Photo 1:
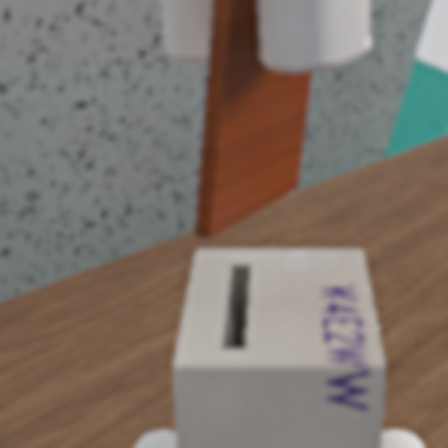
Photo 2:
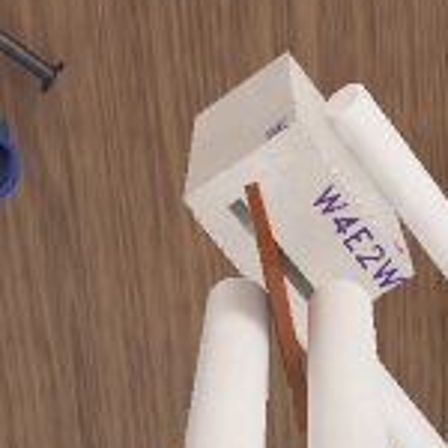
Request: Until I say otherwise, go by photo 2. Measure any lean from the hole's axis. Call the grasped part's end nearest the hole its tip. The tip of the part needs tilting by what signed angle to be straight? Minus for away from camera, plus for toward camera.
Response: +4°
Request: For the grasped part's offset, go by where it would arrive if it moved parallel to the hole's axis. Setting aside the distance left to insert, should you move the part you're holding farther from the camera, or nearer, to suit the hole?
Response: Farther
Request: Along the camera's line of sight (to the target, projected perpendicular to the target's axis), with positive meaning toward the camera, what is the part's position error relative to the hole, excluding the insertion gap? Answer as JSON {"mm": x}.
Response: {"mm": 5.5}
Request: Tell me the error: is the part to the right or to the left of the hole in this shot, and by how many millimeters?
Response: To the left, 2.0 millimeters
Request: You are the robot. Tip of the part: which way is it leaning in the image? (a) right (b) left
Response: b
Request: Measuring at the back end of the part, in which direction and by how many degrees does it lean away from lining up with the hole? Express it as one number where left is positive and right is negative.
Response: -5°
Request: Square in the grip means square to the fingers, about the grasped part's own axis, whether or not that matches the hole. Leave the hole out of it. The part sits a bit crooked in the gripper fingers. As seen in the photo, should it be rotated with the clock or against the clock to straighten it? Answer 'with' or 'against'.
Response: with
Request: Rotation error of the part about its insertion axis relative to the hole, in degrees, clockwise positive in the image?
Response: +26
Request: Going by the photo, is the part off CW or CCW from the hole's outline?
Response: It's off 26° CW.
